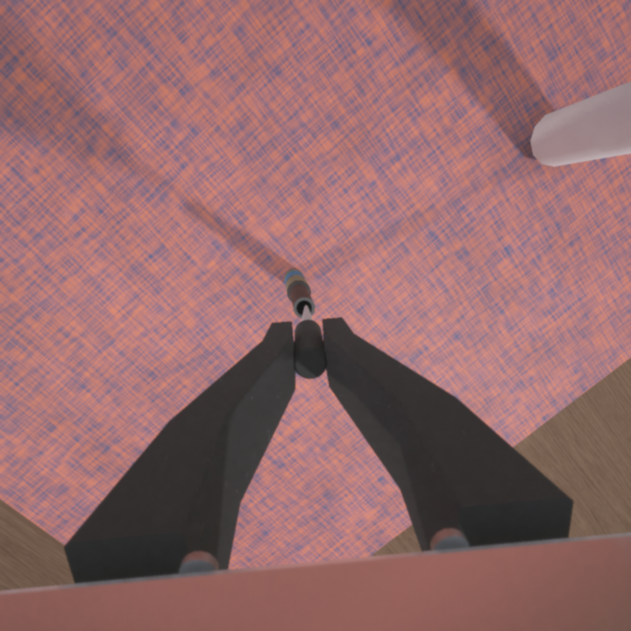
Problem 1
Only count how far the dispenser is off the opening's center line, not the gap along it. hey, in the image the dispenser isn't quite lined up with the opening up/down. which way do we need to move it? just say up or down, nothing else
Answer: down

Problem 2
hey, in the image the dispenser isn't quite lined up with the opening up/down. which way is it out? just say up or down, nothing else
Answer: up

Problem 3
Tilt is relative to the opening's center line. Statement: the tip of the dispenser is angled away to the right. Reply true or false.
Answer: true

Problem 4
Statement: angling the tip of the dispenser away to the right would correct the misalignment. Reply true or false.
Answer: false

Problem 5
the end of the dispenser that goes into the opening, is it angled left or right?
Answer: right
